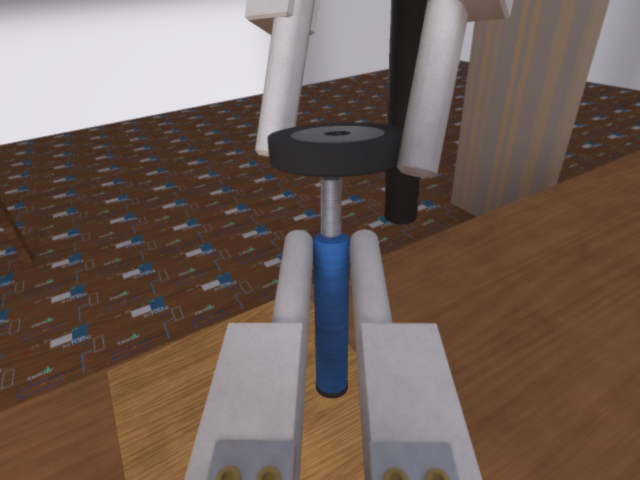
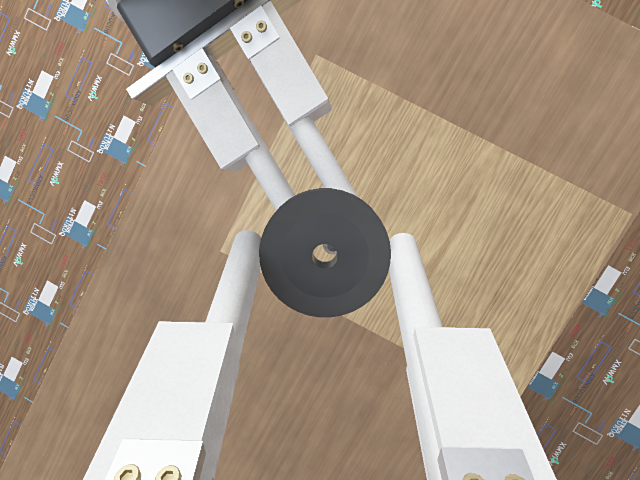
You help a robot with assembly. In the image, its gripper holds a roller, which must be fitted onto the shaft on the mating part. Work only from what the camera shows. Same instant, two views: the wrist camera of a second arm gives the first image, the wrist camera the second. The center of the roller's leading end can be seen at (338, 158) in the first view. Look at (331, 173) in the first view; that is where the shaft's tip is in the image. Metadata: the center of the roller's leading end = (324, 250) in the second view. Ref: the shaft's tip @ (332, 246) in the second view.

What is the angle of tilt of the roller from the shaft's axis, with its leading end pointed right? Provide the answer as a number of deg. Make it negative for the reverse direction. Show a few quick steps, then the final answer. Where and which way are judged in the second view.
Leading end at (324, 250)
10 mm back along its center line: (324, 257)
If it were straight, that would be at (324, 258)
The difference has a component of 0.1 px right
At about 2.68 px/mm, that's 0.1 / 2.68 = 0.0 mm
Its back end leans asin(0.0 / 10) = 0° that way
=> 0

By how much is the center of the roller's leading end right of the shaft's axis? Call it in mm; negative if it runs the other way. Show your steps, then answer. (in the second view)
Leading end at (324, 250), shaft at (332, 246)
Gap along the axis ≈ 5.7 mm
Pushed straight on, it lands at (325, 246)
Its miss has a component of 7.6 px left
Scale that way ≈ 2.43 px/mm
Offset = 7.6 / 2.43 = 3.1 mm
=> -3.1

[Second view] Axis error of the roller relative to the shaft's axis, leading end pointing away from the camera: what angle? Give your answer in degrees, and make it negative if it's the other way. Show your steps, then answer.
If it were straight, the roller would be seen about 18° from end-on
It's seen about 15° from end-on
Its back end leans 18 - 15 = 3° towards the camera, so its leading end points away from the camera
=> 3
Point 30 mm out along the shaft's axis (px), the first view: (330, 87)
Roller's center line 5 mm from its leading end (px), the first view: (337, 145)
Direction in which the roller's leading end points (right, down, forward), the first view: [0.04, 0.91, 0.41]
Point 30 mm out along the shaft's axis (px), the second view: (333, 272)
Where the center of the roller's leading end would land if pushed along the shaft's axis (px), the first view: (338, 174)

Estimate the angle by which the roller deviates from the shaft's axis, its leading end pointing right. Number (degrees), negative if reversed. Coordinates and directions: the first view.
1
